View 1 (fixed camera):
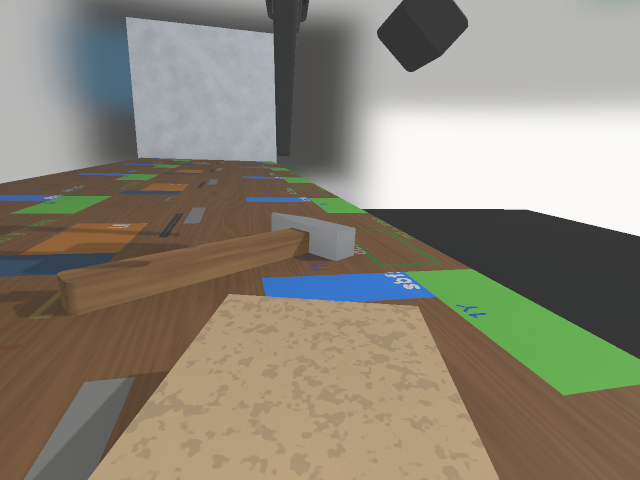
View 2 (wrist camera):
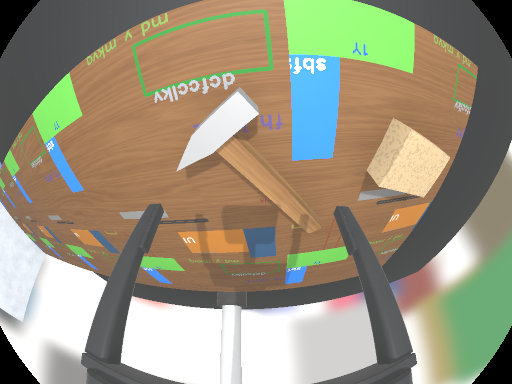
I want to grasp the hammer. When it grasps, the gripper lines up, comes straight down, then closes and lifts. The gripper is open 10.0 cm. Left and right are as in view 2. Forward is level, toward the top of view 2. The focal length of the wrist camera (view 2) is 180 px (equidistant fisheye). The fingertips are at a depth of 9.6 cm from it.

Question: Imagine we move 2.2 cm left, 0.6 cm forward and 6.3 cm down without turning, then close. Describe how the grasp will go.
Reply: It's held firmly, and lifts cleanly.

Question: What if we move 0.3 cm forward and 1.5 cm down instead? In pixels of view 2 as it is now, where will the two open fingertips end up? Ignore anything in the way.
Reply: (169, 186) and (328, 189)

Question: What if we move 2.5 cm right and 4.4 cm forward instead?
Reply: (184, 130) and (397, 146)

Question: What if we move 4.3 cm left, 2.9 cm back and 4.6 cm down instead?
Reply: (150, 192) and (258, 194)

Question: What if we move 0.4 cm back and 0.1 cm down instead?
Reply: (165, 210) and (332, 212)
